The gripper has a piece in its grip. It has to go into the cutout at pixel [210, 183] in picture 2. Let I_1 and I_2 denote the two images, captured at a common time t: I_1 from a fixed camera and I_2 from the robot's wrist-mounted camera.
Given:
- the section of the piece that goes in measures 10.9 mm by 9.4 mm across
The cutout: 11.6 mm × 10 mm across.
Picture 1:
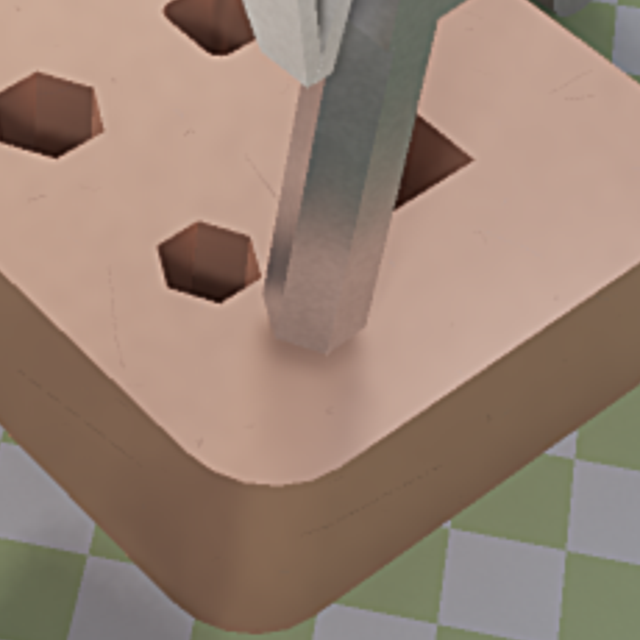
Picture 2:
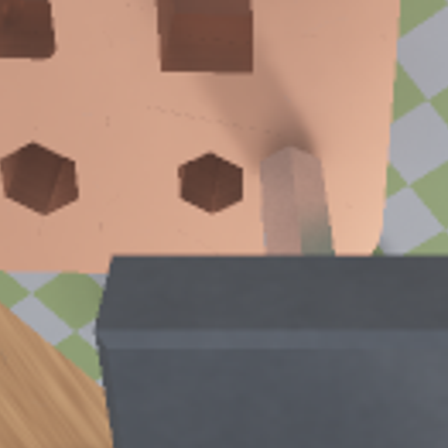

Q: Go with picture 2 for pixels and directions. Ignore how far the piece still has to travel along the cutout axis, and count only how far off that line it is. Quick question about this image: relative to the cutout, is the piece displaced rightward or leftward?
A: It's displaced rightward.

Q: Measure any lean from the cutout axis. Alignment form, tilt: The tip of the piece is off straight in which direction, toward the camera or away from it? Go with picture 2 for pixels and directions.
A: The tip is off straight by 2° toward the camera.

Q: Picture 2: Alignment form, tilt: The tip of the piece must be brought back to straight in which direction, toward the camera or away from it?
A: The tip must be brought back 2° away from the camera.

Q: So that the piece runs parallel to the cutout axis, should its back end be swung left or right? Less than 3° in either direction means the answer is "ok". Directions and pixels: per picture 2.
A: left

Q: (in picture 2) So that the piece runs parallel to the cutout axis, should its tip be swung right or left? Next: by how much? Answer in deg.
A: right, 4°

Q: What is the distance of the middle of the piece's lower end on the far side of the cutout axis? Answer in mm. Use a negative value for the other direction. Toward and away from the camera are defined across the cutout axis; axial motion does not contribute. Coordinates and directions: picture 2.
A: -3.9

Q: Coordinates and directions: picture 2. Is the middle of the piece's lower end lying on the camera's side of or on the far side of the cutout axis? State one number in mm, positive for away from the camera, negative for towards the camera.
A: -3.9

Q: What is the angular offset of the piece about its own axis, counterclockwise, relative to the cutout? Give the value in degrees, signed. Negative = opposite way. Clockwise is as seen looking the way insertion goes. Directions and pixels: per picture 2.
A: 2

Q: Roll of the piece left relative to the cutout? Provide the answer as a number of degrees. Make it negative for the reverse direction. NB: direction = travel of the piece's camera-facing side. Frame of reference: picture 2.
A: 2
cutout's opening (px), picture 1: [208, 261]
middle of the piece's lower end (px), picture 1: [313, 310]
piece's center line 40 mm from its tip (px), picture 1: [367, 52]
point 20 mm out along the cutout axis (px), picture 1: [222, 128]
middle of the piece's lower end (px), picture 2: [290, 175]
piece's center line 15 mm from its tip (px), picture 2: [296, 233]
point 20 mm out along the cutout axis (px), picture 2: [200, 257]
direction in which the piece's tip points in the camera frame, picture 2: [-0.07, -0.67, 0.74]
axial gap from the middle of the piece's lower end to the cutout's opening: 1.9 mm
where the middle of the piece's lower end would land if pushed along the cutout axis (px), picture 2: [290, 169]
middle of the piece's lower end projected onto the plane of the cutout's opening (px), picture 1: [312, 322]

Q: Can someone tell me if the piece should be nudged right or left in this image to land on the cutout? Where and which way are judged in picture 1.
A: It should be nudged left.
